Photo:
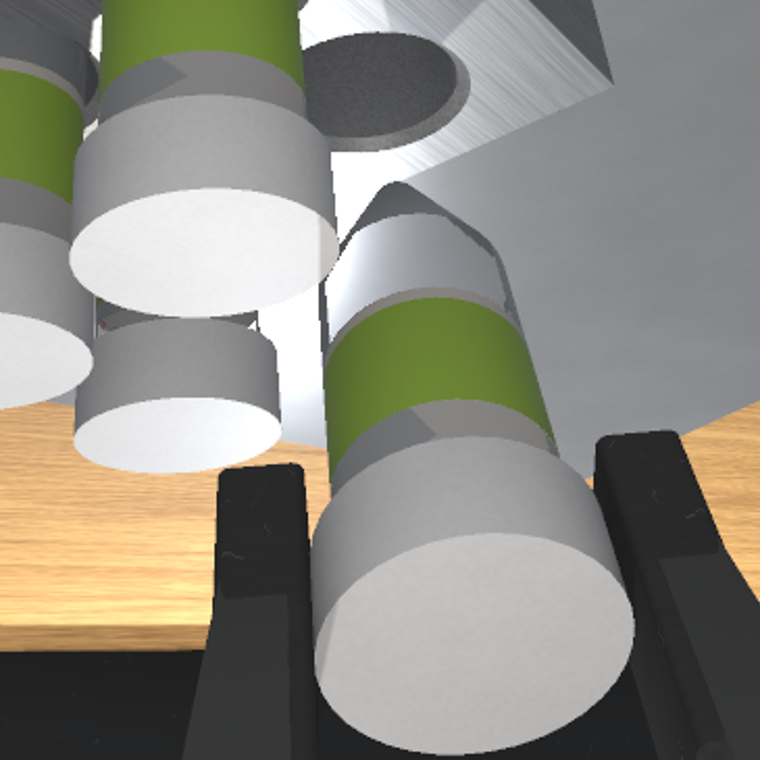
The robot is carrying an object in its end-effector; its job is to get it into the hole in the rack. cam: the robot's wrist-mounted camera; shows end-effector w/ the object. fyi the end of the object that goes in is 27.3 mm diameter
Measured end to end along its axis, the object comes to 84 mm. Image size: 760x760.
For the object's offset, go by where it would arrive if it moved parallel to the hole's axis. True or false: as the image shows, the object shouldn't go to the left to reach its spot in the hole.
False
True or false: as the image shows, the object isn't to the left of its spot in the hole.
True
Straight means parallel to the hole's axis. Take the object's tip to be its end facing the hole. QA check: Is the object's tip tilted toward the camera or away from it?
The tip is tilted 26° away from the camera.
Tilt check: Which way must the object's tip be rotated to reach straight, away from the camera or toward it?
The tip must be rotated 26° toward the camera.
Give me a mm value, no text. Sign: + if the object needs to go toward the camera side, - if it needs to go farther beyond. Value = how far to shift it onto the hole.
2
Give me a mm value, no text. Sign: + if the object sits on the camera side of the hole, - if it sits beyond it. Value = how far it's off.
-2
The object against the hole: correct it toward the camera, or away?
toward the camera
